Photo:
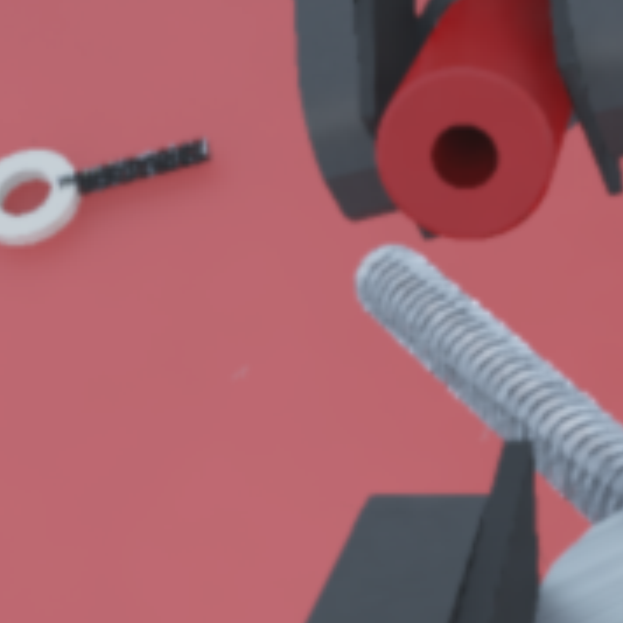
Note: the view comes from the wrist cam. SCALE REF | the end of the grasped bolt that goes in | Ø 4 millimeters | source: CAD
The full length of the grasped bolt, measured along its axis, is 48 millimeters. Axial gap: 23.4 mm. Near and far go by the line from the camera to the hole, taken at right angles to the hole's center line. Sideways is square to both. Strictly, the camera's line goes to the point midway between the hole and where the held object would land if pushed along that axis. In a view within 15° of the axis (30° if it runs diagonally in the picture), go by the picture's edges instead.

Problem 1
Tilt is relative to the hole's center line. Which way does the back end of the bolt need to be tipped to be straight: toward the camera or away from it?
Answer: The back end needs to be tipped away from the camera.
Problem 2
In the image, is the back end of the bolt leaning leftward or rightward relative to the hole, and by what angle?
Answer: Rightward, 26°
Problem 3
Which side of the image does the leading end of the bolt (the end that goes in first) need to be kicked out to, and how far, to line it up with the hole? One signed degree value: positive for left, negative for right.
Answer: -26°
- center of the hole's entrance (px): (464, 156)
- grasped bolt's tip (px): (389, 279)
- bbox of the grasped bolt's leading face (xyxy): [353, 243, 423, 315]
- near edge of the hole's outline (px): (478, 126)
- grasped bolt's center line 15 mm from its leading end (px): (499, 378)
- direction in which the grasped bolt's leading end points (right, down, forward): [-0.42, -0.35, 0.84]
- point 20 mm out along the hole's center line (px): (418, 263)
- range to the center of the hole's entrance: 13.5 cm
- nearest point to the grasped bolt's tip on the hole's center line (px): (408, 284)
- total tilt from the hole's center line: 29°
